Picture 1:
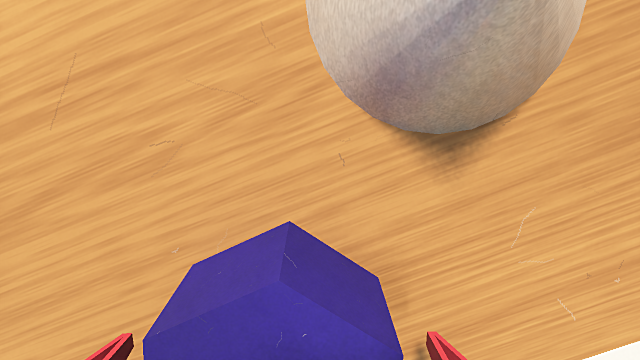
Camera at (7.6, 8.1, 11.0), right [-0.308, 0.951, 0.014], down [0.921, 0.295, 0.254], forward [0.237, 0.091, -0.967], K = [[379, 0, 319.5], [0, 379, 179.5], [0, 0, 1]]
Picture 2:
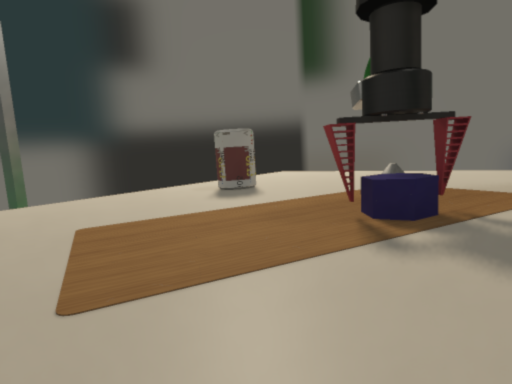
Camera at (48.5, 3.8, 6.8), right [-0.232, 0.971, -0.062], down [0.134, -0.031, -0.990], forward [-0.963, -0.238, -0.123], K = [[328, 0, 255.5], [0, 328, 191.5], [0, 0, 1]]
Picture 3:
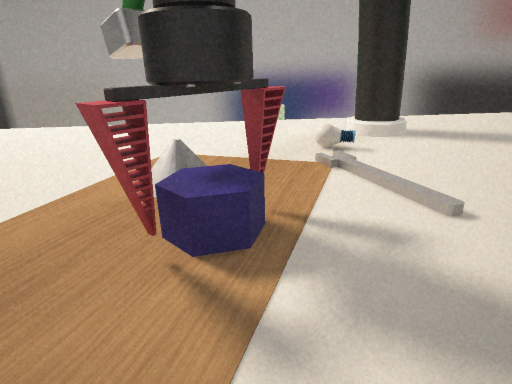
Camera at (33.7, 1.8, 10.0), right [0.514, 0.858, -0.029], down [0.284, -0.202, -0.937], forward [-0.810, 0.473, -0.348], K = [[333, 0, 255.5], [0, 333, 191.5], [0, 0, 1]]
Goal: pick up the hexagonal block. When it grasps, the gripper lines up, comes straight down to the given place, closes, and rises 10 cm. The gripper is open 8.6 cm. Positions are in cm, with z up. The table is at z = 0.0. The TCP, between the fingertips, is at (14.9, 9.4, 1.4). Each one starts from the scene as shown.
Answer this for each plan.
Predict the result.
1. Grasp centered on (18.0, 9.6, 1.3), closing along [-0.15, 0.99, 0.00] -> It slips out as the fingers close.
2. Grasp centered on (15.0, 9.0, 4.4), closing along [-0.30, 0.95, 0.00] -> The fingers miss it, and close on air.
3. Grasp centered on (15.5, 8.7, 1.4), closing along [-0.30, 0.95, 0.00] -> It's held firmly, and lifts cleanly.
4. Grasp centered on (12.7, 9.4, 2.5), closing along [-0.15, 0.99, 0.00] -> It slips out as the fingers close.
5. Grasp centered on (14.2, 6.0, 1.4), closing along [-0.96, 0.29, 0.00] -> It slips out as the fingers close.
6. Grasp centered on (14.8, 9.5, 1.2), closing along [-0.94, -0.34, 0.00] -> It's held firmly, and lifts cleanly.
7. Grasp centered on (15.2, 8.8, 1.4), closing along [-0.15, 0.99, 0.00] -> It's held firmly, and lifts cleanly.
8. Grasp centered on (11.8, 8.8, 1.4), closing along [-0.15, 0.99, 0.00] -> It slips out as the fingers close.
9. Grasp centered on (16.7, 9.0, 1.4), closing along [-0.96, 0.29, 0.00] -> A finger hits the hexagonal block on the way in.
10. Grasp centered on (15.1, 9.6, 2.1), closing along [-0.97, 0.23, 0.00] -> It's held firmly, and lifts cleanly.
